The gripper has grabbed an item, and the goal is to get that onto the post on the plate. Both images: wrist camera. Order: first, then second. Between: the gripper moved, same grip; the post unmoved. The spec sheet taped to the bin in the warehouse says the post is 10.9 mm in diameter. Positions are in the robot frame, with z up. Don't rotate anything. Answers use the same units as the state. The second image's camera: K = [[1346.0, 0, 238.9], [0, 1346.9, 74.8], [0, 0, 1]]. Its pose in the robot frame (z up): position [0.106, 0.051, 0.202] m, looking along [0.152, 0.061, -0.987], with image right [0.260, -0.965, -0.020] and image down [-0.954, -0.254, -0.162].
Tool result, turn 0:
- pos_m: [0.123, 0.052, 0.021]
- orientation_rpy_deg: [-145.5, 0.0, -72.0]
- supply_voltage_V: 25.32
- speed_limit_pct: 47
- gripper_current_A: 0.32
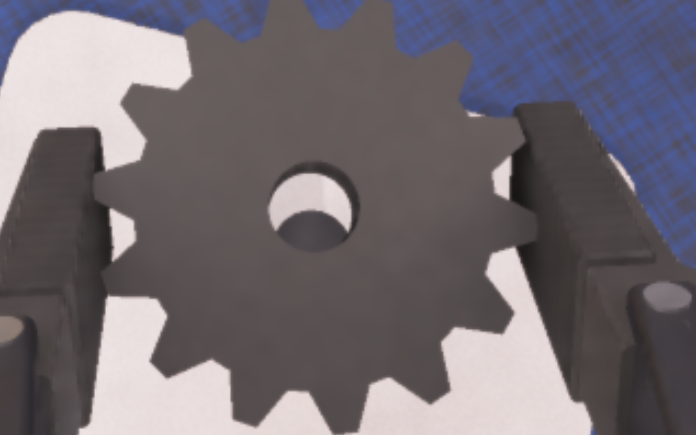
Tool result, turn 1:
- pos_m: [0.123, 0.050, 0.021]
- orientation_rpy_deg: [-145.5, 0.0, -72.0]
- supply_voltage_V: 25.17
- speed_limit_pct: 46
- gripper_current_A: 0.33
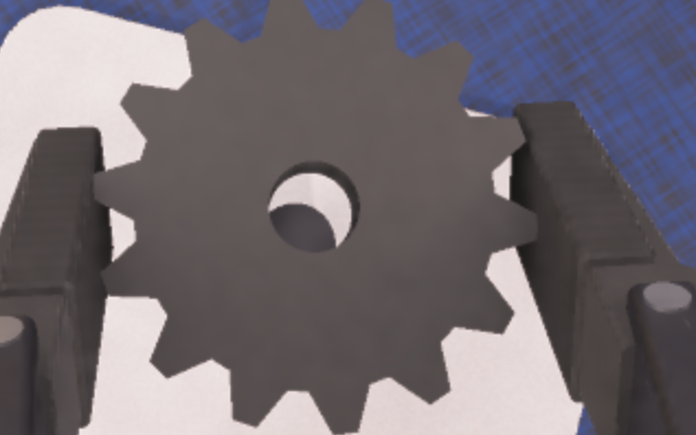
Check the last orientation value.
[-145.5, 0.0, -72.0]

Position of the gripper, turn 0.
[0.123, 0.052, 0.021]

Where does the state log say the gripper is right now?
[0.123, 0.050, 0.021]

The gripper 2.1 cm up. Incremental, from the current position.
[0.000, 0.000, 0.021]
